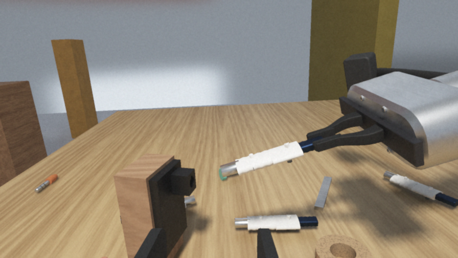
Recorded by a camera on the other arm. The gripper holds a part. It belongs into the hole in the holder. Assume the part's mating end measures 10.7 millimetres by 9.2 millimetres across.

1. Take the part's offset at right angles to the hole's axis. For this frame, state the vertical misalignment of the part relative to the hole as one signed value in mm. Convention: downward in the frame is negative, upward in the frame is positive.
+11.1 mm
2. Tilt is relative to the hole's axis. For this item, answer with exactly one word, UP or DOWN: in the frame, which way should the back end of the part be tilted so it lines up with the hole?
DOWN
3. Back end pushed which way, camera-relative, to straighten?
Toward the camera.
